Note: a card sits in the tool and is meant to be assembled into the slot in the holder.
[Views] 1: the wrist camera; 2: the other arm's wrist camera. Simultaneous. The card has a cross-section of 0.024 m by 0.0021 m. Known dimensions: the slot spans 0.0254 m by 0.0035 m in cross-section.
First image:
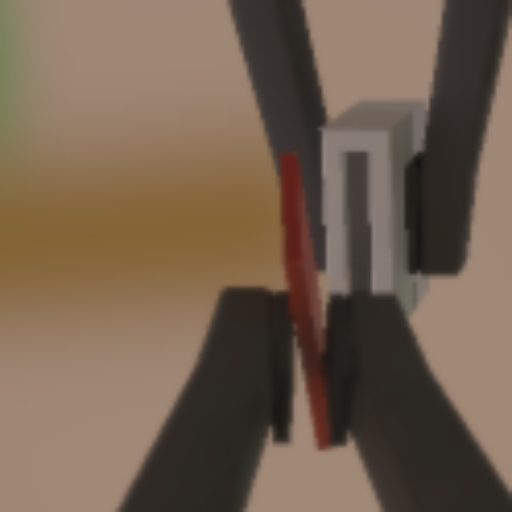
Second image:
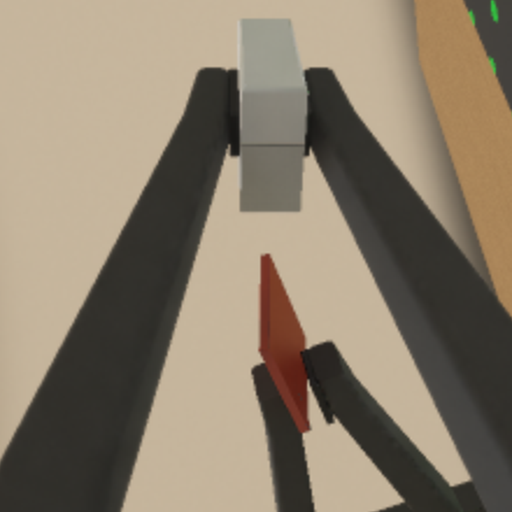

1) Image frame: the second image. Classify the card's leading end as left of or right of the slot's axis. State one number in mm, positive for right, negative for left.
0.7
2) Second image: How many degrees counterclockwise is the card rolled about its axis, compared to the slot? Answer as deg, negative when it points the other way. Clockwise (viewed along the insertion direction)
5
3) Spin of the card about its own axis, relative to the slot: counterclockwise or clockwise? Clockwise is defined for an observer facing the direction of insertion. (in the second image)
counterclockwise
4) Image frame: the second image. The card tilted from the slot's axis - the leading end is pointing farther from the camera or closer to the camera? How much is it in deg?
closer, 11°
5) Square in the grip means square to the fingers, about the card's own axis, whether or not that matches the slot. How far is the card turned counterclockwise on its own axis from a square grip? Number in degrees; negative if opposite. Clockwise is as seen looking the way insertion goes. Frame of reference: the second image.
13
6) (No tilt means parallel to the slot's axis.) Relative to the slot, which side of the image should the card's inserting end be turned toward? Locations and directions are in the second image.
Right
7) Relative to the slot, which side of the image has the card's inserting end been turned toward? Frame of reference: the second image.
Left
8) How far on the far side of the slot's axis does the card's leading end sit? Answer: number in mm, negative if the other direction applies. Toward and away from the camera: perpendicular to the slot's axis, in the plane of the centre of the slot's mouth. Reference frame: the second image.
-7.4
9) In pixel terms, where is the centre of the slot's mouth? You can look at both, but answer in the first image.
(358, 235)
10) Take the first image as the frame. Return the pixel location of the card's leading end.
(302, 238)
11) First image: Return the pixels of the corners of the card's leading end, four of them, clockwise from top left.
(279, 153), (296, 151), (324, 316), (308, 318)
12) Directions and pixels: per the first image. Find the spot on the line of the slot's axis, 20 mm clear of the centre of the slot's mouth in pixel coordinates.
(320, 274)
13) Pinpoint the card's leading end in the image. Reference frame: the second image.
(264, 298)
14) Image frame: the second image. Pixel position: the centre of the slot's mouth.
(265, 164)
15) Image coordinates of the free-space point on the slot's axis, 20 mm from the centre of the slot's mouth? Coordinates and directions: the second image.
(262, 246)
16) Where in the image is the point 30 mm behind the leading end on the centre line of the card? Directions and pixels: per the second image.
(301, 377)
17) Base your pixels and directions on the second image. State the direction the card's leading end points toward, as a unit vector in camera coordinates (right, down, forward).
[-0.31, -0.76, -0.58]
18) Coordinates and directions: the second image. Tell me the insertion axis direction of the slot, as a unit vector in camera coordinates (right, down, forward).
[0.00, -0.88, -0.47]
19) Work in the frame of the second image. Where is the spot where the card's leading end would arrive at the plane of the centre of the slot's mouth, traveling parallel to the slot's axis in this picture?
(268, 186)
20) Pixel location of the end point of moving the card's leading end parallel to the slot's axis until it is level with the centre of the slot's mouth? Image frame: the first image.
(358, 187)
